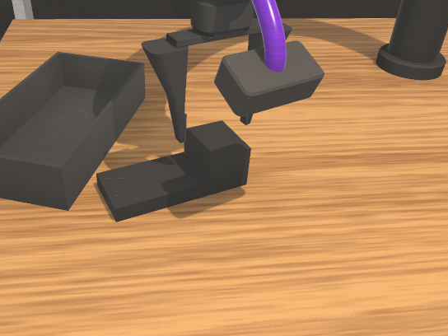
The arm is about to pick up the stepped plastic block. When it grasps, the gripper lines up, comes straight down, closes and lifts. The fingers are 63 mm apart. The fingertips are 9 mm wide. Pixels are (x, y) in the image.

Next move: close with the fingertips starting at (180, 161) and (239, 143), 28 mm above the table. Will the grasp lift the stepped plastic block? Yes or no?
Yes
